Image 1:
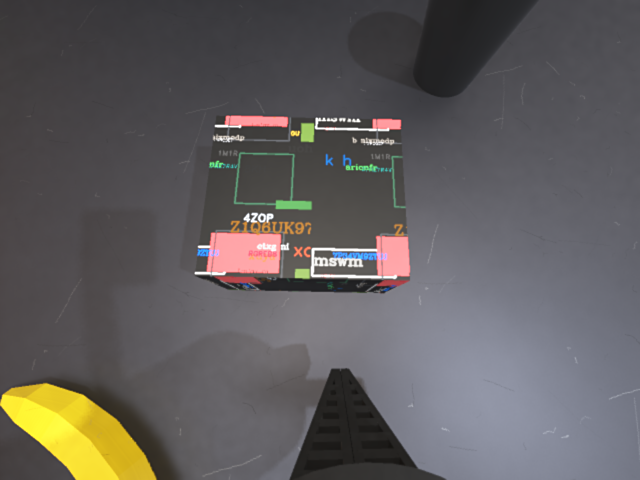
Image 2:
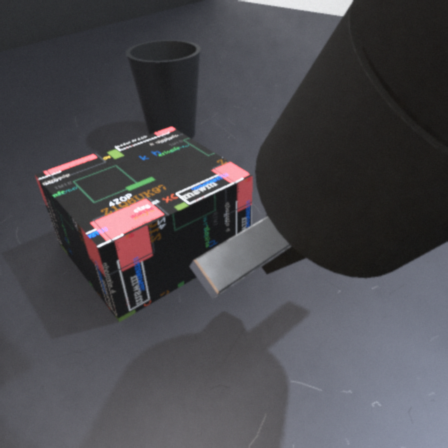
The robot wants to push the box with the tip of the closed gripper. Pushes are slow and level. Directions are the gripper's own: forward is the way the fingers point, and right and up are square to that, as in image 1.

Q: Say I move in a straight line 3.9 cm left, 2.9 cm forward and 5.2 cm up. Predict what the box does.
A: It slides, and turns clockwise by about 15° (seen from above).

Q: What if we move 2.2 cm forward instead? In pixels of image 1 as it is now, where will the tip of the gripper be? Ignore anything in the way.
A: (336, 349)

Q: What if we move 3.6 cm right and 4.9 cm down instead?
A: (412, 462)

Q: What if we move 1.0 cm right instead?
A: (361, 378)
